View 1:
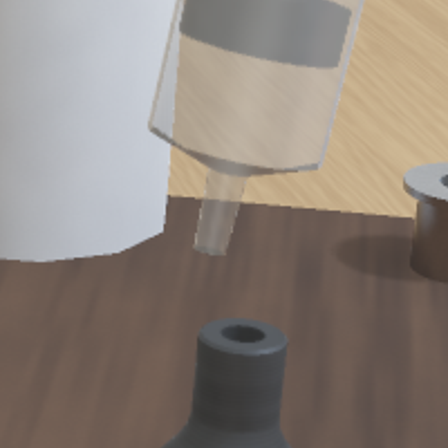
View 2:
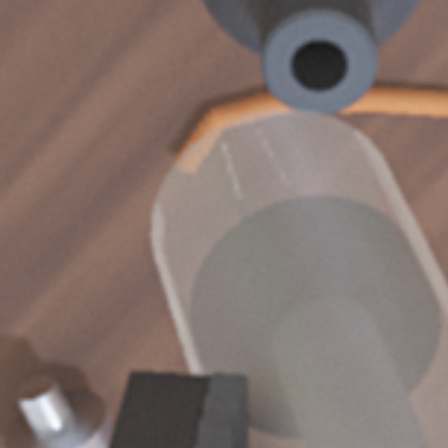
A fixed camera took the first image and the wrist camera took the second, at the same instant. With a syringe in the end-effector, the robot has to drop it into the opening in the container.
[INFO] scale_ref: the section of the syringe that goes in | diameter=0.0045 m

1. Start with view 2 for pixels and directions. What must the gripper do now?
Tilt the syringe's back end 11 degrees to the left, pivoting on its tip. Shift the syringe 6.8 mm to the right and 0.8 mm nearer to the camera. Then slide it straight in.
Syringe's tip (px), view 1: (209, 250)
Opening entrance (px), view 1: (243, 333)
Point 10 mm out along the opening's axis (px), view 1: (250, 254)
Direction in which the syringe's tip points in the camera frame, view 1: [-0.20, 0.93, 0.30]
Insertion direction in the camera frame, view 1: [-0.04, 0.91, 0.41]
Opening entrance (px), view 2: (319, 65)
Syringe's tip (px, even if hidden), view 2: (243, 144)
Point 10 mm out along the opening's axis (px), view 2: (323, 123)
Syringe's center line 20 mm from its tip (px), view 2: (295, 272)
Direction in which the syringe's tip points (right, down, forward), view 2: [-0.26, -0.63, 0.73]
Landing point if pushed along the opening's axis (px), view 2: (243, 75)
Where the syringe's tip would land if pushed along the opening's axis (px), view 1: (200, 346)
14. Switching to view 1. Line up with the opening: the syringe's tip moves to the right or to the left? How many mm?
4.8 mm right
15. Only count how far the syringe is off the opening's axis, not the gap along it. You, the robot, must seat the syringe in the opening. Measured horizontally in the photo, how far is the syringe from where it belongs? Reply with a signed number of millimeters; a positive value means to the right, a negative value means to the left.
-4.8 mm
